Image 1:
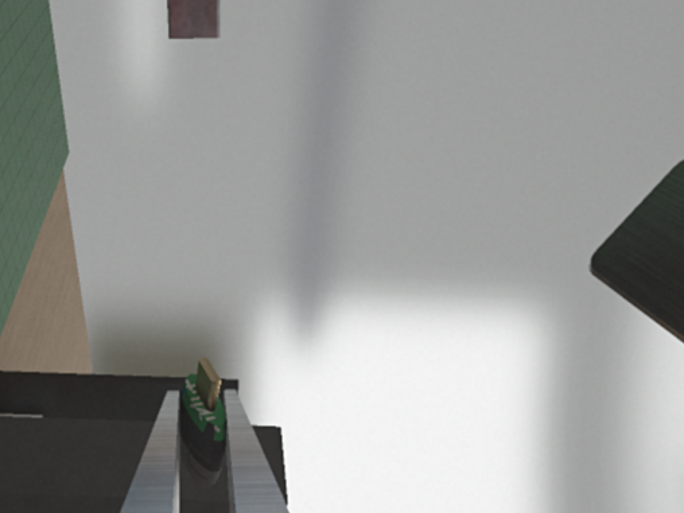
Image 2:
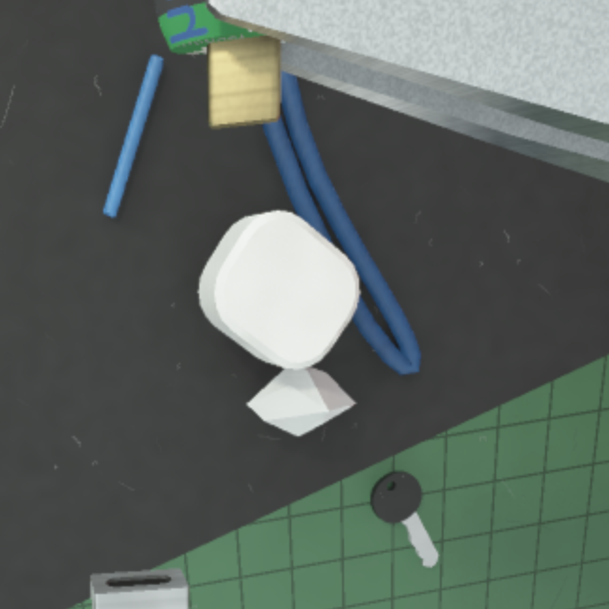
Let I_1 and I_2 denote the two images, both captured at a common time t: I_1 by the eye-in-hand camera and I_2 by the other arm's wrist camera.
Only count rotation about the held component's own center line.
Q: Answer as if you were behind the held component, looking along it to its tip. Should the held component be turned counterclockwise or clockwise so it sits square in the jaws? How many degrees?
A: Counterclockwise, 20.6°
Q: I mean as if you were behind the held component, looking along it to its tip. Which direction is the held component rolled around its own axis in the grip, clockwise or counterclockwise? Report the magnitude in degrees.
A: Clockwise, 20.6°
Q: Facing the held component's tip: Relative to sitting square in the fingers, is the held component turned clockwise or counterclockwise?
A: Counterclockwise
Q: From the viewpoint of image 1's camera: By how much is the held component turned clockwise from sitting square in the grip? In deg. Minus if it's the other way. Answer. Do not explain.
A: -20.6
